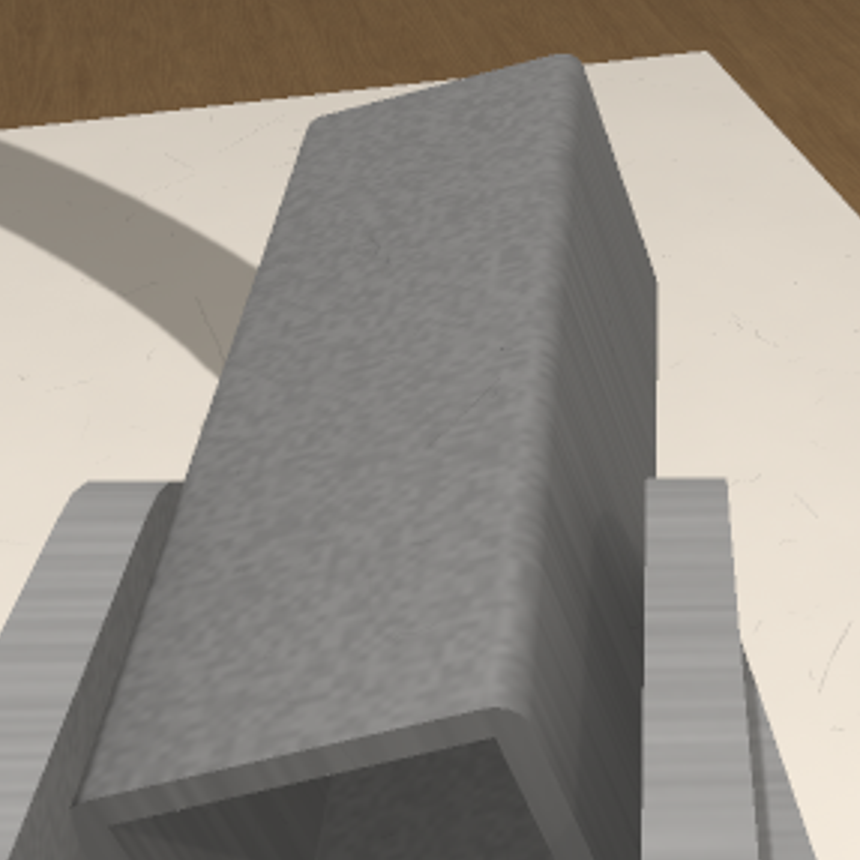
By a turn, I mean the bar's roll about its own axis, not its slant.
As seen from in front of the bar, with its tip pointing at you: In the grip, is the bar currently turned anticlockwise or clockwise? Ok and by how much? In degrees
clockwise, 16.2°
